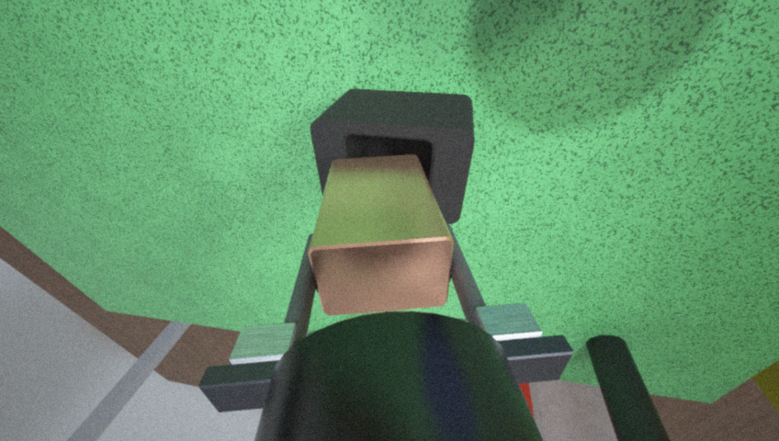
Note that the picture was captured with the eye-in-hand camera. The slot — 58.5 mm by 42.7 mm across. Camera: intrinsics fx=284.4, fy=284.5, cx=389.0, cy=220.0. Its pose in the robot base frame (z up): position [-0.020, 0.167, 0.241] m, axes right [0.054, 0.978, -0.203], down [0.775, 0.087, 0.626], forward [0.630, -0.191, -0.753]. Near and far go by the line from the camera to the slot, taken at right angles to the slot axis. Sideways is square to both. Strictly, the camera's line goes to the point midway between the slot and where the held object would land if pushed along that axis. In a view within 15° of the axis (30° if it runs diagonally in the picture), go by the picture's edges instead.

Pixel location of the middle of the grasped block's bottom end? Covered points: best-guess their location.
(376, 184)
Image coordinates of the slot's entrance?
(387, 168)
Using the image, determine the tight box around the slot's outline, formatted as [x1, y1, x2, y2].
[343, 135, 433, 198]
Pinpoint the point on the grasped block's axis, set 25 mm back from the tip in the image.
(378, 203)
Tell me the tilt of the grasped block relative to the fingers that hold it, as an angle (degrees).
0
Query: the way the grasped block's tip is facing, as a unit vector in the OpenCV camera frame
[-0.07, -0.55, 0.83]
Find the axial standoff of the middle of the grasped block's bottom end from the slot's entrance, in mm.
16.2
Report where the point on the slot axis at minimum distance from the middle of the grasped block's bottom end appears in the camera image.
(382, 180)
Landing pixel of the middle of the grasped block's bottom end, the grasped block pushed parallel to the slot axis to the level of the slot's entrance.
(382, 172)
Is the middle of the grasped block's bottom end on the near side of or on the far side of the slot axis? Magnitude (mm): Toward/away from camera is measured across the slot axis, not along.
4.6 mm to the far side
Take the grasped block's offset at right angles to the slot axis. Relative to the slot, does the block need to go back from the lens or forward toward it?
Forward toward the lens, 4.6 mm.
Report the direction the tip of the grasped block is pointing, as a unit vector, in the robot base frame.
[0.10, -0.28, -0.96]
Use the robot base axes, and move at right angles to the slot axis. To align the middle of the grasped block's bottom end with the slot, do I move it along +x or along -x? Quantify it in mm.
3.2 mm -x
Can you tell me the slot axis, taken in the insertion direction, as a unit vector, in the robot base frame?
[0.00, 0.00, -1.00]
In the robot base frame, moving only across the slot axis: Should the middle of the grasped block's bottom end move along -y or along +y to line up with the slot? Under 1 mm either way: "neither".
+y
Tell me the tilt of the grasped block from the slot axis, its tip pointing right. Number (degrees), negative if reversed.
-12
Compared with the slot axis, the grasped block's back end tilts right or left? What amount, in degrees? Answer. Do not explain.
12° right
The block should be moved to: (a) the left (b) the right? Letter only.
b
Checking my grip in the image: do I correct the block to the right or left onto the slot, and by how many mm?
Right, 2.4 mm
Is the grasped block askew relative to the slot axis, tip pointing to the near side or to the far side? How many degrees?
12° to the far side
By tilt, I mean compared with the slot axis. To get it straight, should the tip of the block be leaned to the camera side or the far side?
Lean it 12° to the camera side.
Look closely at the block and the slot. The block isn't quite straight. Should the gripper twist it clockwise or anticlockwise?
clockwise
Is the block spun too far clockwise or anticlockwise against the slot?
anticlockwise
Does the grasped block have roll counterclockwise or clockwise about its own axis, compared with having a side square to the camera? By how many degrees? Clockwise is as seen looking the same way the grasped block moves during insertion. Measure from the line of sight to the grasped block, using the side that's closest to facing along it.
0°
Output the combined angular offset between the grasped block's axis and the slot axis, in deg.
17
